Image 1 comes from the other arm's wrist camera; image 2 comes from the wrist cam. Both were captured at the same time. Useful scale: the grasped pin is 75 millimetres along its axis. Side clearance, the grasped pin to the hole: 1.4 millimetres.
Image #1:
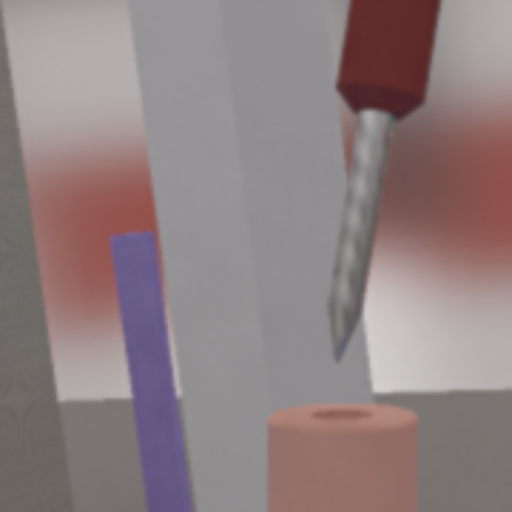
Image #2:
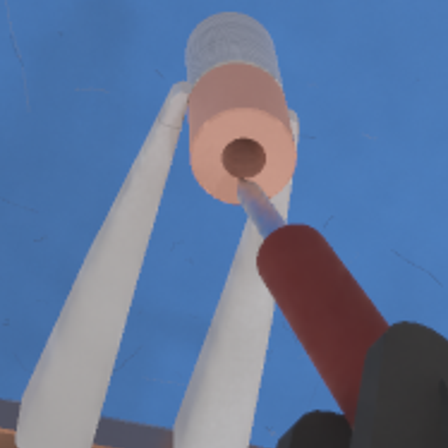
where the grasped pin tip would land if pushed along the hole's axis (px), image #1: (337, 416)
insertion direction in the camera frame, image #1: [0.01, 1.00, 0.06]
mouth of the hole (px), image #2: (243, 158)
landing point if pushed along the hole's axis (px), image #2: (238, 163)
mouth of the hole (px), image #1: (342, 414)

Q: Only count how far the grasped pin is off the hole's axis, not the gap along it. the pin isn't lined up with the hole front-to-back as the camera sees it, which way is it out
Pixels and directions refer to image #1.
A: forward, toward the camera

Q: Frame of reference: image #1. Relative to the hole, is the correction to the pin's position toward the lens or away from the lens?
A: Away from the lens
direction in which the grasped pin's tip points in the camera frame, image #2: [-0.36, -0.45, 0.81]

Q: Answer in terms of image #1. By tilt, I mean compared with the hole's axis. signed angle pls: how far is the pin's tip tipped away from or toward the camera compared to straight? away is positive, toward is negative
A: -6°

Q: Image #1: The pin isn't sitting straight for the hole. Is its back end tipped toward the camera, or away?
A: Away
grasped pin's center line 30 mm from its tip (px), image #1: (385, 66)
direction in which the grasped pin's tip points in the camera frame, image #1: [-0.16, 0.99, -0.05]
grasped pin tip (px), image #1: (336, 362)

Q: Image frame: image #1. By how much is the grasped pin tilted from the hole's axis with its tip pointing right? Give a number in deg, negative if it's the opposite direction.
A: -10

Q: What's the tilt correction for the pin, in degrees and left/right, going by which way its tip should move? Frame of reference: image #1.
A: 10° right
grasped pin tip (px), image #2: (240, 179)
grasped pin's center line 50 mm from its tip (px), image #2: (351, 344)
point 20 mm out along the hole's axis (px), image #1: (341, 214)
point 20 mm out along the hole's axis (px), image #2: (251, 220)
